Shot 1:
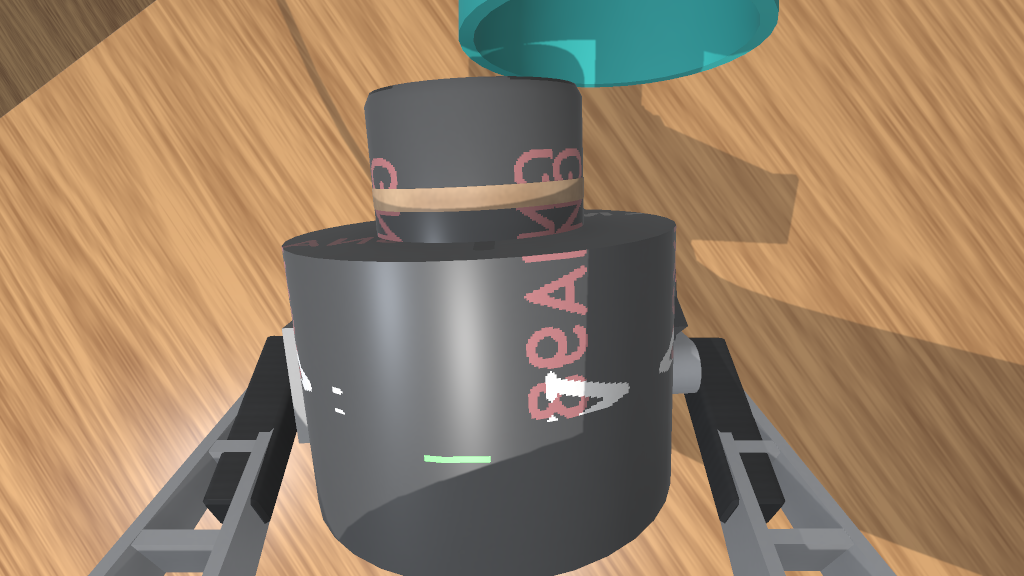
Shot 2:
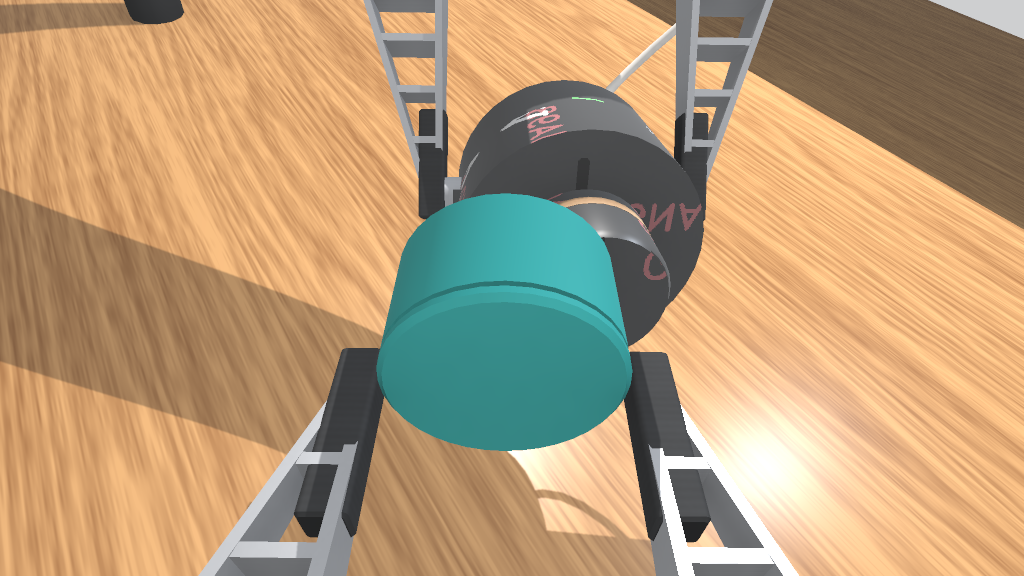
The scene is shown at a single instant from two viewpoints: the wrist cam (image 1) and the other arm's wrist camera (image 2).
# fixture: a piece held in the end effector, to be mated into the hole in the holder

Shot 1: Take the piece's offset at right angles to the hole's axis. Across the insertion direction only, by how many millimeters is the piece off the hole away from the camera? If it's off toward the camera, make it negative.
+7.5 mm
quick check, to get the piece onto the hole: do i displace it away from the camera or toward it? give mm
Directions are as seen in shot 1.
toward the camera, 7.5 mm
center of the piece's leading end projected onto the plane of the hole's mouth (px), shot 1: (473, 63)
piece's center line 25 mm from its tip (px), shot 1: (483, 259)
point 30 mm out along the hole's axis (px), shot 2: (506, 192)
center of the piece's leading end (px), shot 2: (595, 301)
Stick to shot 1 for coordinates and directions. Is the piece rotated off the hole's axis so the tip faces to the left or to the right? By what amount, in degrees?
3° left
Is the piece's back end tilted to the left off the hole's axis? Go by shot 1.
no
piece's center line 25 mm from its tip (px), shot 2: (575, 241)
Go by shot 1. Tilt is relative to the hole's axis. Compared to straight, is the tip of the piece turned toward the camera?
Yes
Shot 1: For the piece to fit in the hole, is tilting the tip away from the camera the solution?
Yes
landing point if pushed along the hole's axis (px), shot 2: (597, 316)
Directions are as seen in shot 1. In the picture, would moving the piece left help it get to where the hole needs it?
No
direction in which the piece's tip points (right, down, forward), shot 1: [-0.05, -0.97, -0.23]
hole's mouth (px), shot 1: (610, 42)
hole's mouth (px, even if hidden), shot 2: (505, 282)
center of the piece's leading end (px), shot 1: (473, 92)
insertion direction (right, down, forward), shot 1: [0.01, -1.00, -0.07]
